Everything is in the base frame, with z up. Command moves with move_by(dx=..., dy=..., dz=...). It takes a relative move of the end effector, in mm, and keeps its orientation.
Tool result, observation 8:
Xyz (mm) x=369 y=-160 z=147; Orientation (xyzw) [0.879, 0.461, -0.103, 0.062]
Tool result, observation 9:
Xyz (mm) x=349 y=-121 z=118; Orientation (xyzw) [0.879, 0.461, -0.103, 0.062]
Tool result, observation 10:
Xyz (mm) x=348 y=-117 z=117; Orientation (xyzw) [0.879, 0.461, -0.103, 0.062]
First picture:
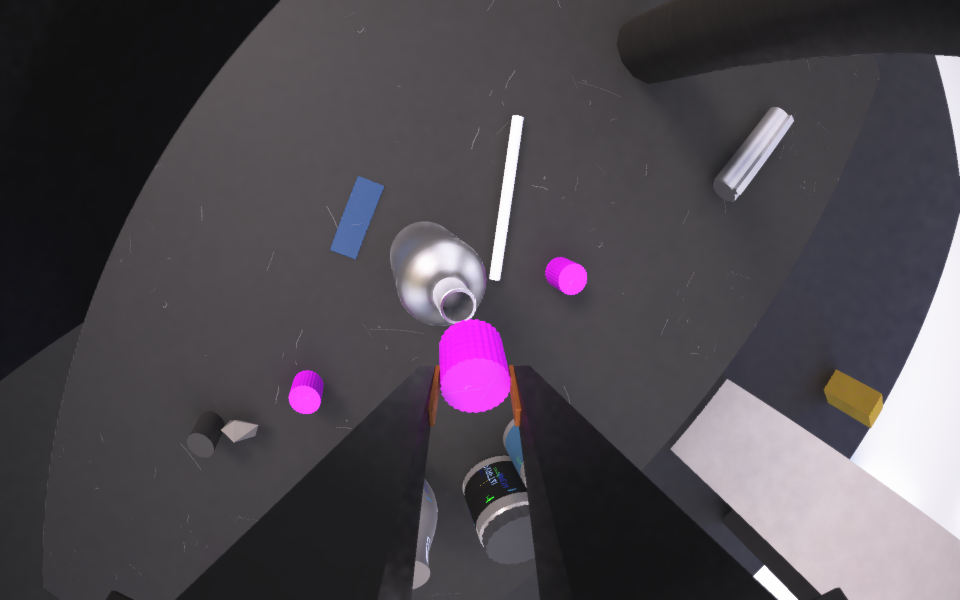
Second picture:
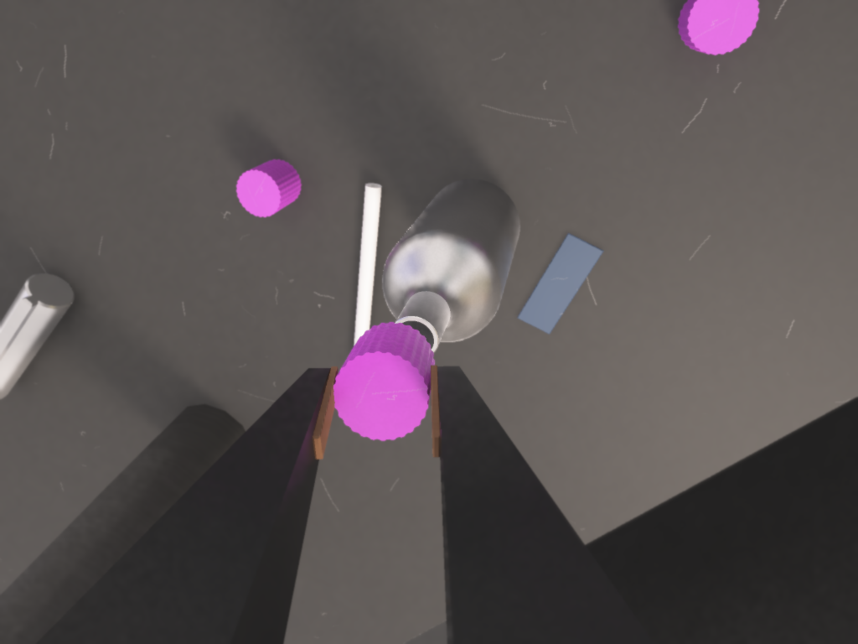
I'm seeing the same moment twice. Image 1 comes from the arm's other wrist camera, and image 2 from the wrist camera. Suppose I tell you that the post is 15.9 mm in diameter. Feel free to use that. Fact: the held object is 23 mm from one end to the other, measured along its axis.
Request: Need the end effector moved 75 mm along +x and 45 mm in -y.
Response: move_by(dx=75, dy=-45, dz=0)
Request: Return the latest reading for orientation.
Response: [0.879, 0.461, -0.103, 0.062]
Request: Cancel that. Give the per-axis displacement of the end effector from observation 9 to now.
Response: x=-1 y=4 z=-1
